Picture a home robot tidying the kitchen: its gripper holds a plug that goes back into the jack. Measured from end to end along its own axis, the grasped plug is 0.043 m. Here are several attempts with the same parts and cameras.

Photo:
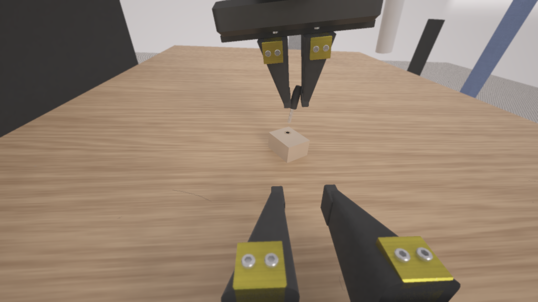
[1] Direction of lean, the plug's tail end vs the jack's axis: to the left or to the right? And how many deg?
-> 8 degrees right
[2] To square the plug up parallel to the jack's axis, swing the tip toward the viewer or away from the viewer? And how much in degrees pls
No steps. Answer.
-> 4 degrees away
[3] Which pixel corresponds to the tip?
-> x=288, y=122
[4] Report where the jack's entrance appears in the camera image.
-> x=287, y=132
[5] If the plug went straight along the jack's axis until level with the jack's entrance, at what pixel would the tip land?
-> x=287, y=131

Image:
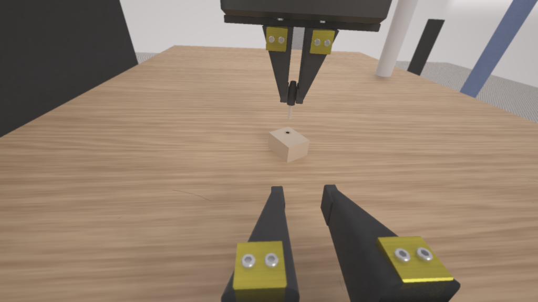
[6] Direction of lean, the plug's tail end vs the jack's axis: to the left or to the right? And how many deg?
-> 0 degrees
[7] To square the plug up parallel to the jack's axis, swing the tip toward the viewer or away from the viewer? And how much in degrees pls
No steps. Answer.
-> 0 degrees
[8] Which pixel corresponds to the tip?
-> x=289, y=119
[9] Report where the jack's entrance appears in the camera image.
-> x=287, y=132
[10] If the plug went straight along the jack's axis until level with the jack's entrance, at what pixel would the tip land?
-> x=287, y=132

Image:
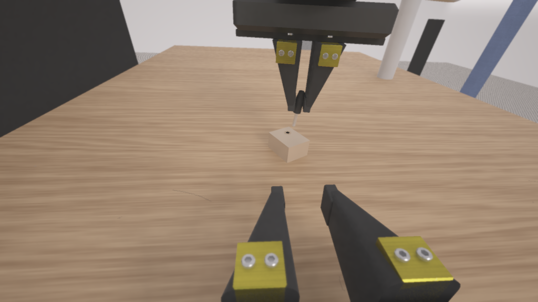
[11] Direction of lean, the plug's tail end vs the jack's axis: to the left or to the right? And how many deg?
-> 5 degrees right
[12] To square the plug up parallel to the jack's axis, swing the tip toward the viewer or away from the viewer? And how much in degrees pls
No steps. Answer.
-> 1 degree toward
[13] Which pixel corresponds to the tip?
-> x=293, y=126
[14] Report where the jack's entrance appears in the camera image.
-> x=287, y=132
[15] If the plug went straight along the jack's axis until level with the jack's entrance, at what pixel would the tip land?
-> x=292, y=131
